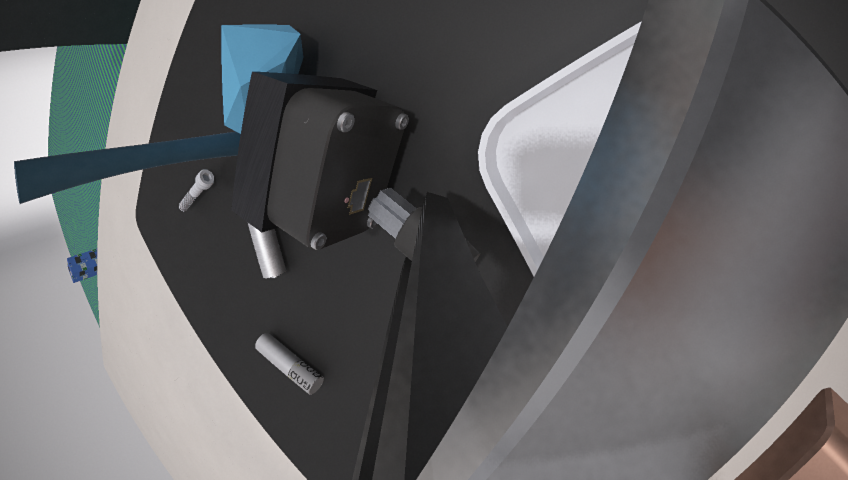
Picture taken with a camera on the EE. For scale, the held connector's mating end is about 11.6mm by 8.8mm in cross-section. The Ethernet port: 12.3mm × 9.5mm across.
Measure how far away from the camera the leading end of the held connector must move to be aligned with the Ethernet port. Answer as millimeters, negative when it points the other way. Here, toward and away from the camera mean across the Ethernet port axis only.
0.8

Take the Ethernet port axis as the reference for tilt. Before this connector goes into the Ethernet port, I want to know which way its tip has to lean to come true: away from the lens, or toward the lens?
Away from the lens

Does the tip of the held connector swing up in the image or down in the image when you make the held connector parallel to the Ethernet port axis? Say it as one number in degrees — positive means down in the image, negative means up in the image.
11

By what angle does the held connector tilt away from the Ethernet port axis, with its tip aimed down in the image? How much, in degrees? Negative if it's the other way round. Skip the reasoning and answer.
-11

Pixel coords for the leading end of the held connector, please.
(379, 201)

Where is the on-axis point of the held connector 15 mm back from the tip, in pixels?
(408, 225)

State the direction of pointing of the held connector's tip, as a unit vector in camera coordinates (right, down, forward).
[-0.75, -0.62, 0.24]

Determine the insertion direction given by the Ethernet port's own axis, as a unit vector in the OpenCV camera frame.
[-0.83, -0.45, 0.33]

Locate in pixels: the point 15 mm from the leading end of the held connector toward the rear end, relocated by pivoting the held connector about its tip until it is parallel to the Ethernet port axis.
(411, 218)

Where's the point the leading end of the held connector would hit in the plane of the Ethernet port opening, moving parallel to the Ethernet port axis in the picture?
(361, 192)

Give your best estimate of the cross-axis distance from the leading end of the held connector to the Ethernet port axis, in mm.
1.7 mm
